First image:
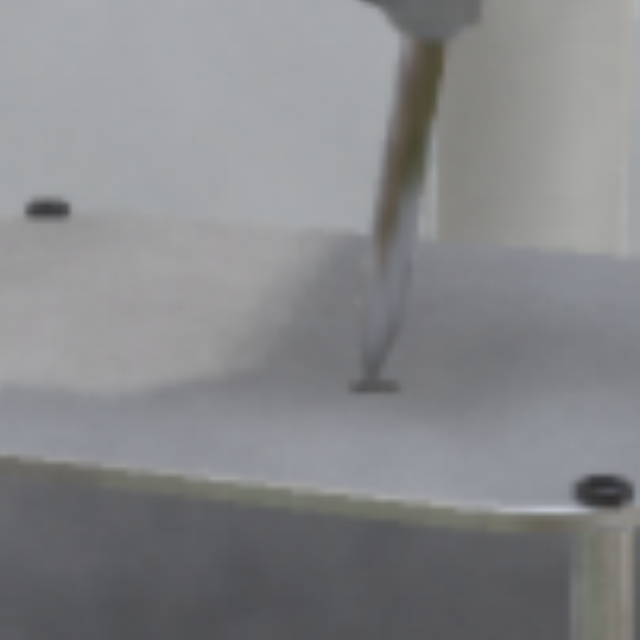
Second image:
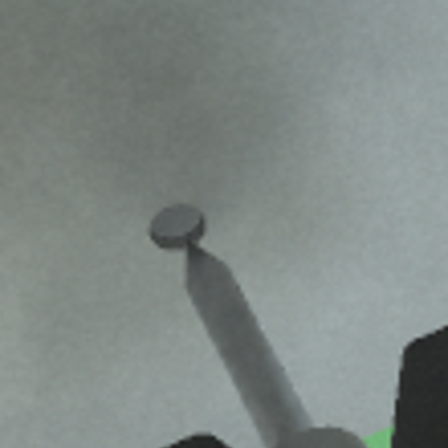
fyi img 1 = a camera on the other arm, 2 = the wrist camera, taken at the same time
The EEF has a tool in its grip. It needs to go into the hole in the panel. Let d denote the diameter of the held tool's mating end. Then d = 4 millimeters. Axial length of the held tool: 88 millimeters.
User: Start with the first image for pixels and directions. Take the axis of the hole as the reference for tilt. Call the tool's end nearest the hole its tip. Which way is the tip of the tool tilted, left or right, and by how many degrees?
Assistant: Left, 9 degrees
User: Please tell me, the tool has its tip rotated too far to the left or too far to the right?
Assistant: Too far to the left.
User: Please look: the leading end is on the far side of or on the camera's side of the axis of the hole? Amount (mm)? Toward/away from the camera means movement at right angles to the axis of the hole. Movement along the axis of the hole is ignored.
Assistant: camera's side, 2 mm
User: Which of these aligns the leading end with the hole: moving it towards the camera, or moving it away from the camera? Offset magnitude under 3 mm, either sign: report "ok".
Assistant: ok
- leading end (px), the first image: (368, 390)
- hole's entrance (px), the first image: (374, 387)
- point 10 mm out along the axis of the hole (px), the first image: (375, 275)
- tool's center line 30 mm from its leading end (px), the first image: (422, 50)
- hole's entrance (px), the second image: (177, 227)
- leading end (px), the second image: (189, 244)
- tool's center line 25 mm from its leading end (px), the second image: (277, 412)
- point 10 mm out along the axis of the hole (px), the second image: (196, 301)
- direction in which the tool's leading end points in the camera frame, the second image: [-0.34, -0.48, 0.81]
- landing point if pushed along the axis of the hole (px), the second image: (189, 242)
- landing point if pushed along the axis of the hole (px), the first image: (368, 392)
